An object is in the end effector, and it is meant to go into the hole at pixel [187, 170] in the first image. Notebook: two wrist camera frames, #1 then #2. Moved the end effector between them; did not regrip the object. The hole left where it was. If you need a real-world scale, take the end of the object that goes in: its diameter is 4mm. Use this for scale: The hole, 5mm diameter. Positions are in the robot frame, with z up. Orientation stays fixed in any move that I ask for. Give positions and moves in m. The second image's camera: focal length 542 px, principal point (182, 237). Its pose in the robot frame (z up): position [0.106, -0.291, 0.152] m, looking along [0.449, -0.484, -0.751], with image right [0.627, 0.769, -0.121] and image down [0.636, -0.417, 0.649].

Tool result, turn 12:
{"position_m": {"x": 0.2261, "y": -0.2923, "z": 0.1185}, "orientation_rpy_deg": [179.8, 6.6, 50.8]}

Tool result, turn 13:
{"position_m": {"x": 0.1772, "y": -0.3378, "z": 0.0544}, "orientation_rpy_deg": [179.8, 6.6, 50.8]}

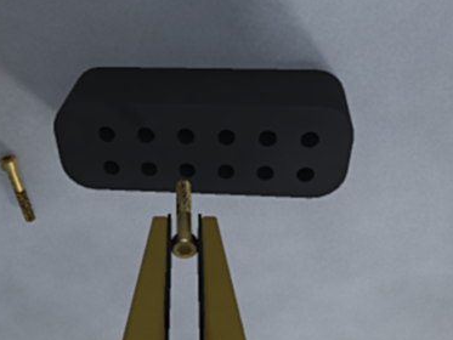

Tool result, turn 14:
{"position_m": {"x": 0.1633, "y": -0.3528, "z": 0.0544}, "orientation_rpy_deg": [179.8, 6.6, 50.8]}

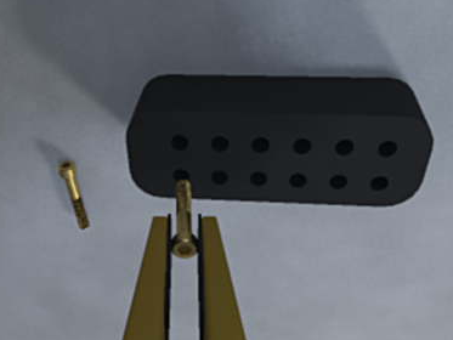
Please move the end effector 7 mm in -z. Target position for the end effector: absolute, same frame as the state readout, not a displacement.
{"x": 0.1633, "y": -0.3528, "z": 0.0474}
